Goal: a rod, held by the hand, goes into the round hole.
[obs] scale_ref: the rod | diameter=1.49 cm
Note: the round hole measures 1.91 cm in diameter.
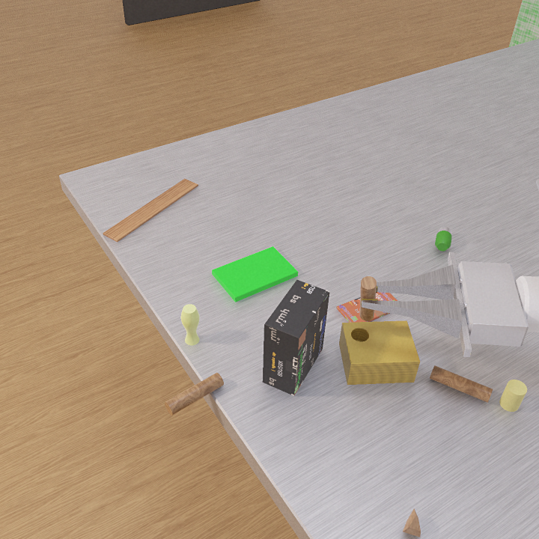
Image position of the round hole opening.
(360, 334)

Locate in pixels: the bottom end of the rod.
(366, 314)

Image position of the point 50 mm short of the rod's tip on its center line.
(368, 289)

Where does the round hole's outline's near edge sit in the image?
(358, 341)

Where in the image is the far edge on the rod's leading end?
(367, 308)

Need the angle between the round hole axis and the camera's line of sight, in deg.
43°

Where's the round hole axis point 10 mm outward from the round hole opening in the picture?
(361, 328)

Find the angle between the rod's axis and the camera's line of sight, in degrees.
30°

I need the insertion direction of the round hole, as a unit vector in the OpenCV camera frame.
[-0.02, 0.74, 0.67]

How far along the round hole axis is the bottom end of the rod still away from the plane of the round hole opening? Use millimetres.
27.7 mm

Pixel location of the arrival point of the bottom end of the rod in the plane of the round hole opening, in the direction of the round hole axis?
(363, 333)

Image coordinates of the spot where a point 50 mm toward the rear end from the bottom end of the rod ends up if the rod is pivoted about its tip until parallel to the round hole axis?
(373, 279)

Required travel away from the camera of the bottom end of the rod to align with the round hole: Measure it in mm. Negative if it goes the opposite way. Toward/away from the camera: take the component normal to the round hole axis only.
-3.3

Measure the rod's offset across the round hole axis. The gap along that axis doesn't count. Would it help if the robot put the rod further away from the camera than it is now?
No

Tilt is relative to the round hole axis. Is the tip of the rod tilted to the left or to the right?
The tip is tilted to the right.

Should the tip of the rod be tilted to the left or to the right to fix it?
The tip should be tilted to the left.

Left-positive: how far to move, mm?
3.3 mm

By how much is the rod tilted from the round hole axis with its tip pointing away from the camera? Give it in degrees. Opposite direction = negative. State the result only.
16

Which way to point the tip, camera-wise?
Toward the camera.
